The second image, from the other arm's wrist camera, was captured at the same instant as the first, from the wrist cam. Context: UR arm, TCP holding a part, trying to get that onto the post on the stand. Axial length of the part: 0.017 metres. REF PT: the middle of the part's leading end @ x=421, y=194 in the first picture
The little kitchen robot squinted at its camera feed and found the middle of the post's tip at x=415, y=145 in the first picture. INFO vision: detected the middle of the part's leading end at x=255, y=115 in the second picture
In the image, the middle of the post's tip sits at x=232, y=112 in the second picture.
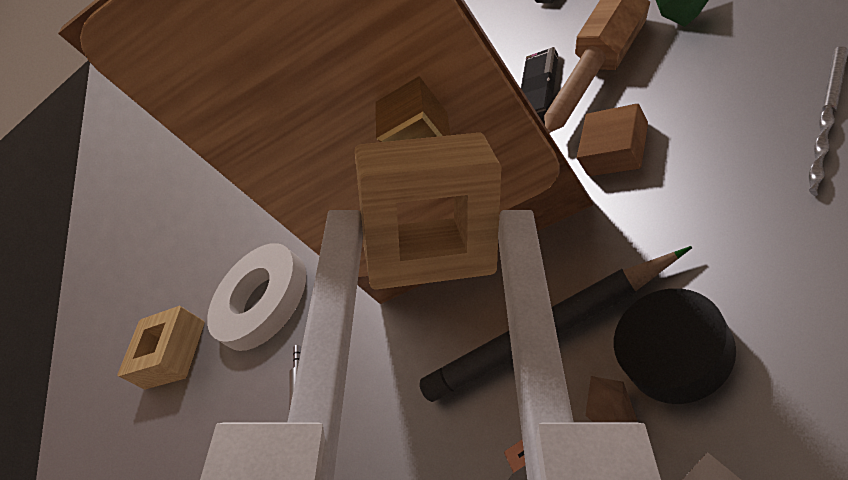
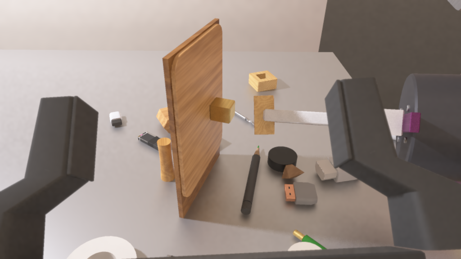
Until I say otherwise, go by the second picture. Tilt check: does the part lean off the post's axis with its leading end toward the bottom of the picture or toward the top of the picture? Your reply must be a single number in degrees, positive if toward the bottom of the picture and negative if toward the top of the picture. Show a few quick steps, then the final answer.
Leading end at x=255, y=115
10 mm back along its center line: x=266, y=115
If it were straight, that would be at x=265, y=117
The difference has a component of 2.2 px toward the top of the picture
At about 1.07 px/mm, that's 2.2 / 1.07 = 2.1 mm
Its tail end leans asin(2.1 / 10) = 12° that way, so its leading end points toward the bottom of the picture
=> 12

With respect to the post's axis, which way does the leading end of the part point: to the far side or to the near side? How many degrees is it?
near side, 6°

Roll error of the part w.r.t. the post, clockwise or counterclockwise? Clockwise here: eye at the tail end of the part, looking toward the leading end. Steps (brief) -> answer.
Across its leading end, its midline runs from x=255, y=97 to x=255, y=134
Matched to the post, that would run from x=254, y=99 to x=256, y=131
So it's rolled about 33° clockwise
=> clockwise

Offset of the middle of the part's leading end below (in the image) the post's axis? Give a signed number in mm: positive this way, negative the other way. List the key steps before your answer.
Leading end at x=255, y=115, post at x=232, y=112
Gap along the axis ≈ 22.4 mm
Pushed straight on, it lands at x=232, y=111
Its miss has a component of 0.4 px toward the top of the picture
Scale that way ≈ 1.04 px/mm
Offset = 0.4 / 1.04 = 0.4 mm
=> -0.4

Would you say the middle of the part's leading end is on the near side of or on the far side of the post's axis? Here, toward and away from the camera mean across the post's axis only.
far side

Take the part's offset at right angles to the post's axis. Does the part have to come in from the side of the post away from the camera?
Yes

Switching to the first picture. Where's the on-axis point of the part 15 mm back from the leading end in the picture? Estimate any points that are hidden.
x=431, y=223

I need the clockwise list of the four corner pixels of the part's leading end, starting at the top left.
x=353, y=144, x=484, y=131, x=481, y=238, x=364, y=252

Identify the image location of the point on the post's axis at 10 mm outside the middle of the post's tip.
x=417, y=167

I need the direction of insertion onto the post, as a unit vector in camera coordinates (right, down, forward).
[-0.07, -0.72, 0.69]

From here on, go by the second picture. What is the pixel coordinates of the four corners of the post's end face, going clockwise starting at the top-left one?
x=235, y=101, x=234, y=114, x=230, y=122, x=230, y=109

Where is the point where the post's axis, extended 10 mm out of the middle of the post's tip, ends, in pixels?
x=242, y=113

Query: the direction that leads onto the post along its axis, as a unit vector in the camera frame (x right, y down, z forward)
[-0.95, -0.19, 0.25]

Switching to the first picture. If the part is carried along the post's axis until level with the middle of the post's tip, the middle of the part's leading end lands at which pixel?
x=417, y=144

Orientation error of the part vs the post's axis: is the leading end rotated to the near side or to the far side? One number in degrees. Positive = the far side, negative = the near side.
11

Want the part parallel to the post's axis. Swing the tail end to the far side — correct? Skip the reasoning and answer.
yes
